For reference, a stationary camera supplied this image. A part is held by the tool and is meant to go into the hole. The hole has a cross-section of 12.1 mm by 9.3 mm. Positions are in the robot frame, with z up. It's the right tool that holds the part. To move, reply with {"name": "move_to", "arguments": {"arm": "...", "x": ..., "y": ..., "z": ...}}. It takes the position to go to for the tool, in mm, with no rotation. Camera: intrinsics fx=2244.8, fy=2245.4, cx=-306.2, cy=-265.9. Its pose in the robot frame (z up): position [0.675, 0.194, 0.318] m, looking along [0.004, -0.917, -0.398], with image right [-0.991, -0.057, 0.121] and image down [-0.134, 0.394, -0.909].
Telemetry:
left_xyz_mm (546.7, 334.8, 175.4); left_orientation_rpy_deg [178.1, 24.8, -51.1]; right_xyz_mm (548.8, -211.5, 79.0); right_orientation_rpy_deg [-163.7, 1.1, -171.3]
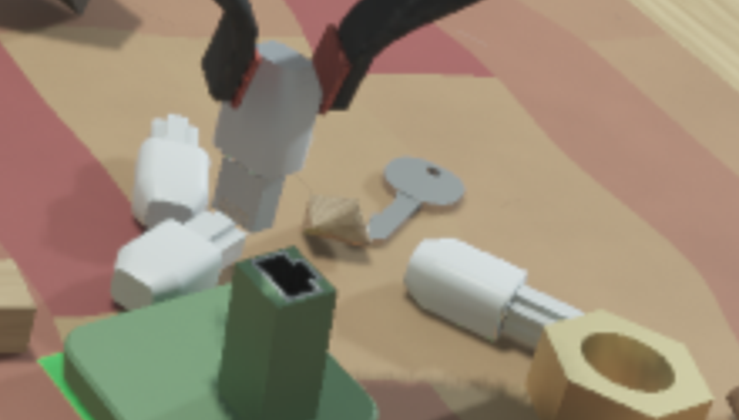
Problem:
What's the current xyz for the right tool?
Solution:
(548.8, -211.5, 79.0)

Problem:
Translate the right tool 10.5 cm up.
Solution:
{"name": "move_to", "arguments": {"arm": "right", "x": 548.8, "y": -211.5, "z": 184.0}}

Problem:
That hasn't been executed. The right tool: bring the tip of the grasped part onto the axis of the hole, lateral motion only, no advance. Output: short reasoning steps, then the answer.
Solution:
Now at (548.8, -211.5, 79.0)
Move by (-6.8, 16.3, -0.1)
x: 548.8 - 6.8 = 542.0
y: -211.5 + 16.3 = -195.2
z: 79.0 - 0.1 = 78.9
=> {"name": "move_to", "arguments": {"arm": "right", "x": 542.0, "y": -195.2, "z": 78.9}}
